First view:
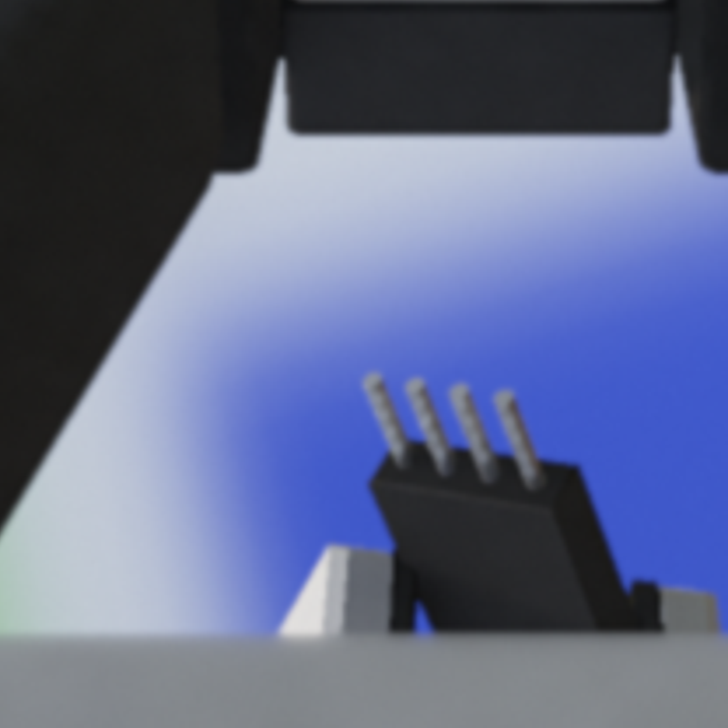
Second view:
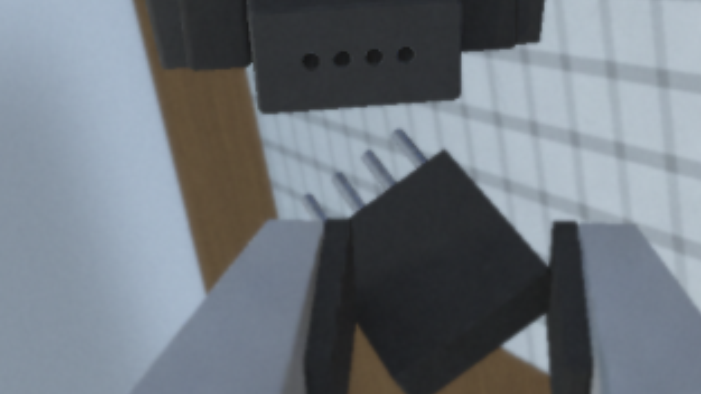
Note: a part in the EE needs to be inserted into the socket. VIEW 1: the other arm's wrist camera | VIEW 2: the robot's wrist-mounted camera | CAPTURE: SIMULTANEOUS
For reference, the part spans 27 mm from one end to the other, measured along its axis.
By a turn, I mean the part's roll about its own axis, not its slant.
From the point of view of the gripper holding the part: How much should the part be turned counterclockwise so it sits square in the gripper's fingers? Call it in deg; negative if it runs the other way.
-26.4

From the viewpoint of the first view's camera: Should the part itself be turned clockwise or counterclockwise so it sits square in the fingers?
counterclockwise

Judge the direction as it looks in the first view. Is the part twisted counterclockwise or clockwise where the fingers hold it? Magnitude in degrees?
26.4 degrees clockwise
